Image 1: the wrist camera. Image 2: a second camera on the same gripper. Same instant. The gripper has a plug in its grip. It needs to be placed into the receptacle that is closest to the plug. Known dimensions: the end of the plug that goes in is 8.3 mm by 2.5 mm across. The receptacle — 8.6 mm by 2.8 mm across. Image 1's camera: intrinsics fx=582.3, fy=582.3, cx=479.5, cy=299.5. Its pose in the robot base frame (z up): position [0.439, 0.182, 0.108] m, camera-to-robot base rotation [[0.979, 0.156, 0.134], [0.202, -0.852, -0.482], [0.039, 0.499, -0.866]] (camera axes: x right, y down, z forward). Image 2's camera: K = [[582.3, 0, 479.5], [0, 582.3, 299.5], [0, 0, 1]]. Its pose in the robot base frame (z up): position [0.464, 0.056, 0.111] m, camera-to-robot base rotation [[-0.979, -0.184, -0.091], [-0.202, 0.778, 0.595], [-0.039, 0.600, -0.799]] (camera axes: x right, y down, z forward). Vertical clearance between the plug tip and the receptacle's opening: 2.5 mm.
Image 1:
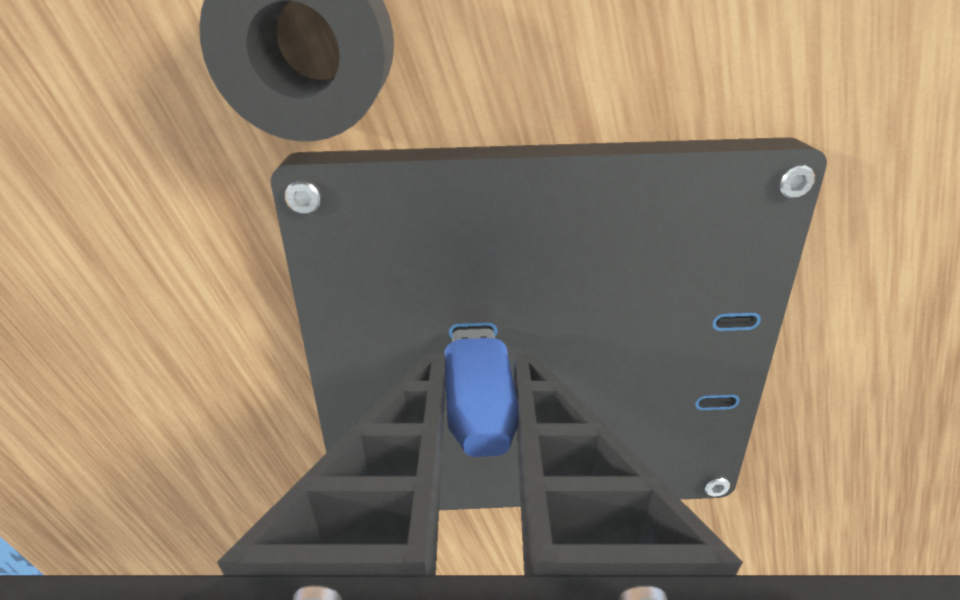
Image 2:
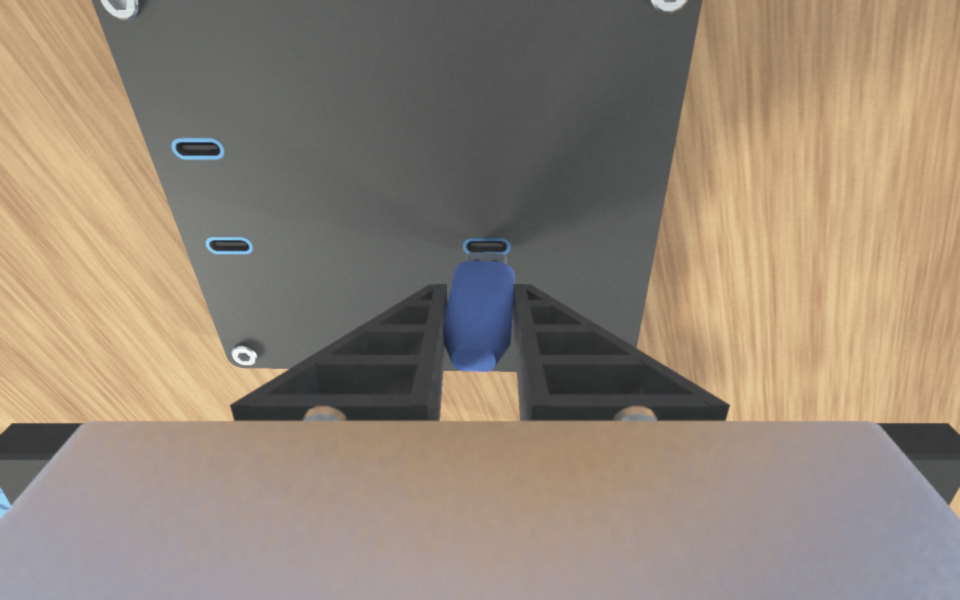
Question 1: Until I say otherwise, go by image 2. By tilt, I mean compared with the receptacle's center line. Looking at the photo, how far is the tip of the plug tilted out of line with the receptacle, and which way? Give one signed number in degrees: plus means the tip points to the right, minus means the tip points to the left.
2°
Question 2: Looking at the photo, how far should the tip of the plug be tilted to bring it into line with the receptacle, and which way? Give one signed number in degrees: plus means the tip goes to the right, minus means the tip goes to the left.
-2°
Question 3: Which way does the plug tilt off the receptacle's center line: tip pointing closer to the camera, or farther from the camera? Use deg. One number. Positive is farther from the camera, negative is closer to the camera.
0
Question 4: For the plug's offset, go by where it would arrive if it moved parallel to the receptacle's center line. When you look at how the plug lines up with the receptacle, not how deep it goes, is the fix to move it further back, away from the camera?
No
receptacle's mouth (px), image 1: (473, 331)
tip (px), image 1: (473, 334)
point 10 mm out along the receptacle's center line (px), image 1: (474, 360)
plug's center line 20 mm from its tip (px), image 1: (481, 398)
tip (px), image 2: (486, 257)
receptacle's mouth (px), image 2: (486, 246)
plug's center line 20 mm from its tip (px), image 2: (478, 318)
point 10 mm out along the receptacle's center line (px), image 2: (485, 274)
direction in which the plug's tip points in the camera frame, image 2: [0.08, -0.60, 0.80]
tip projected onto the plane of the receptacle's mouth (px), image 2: (487, 250)
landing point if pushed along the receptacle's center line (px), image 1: (472, 327)
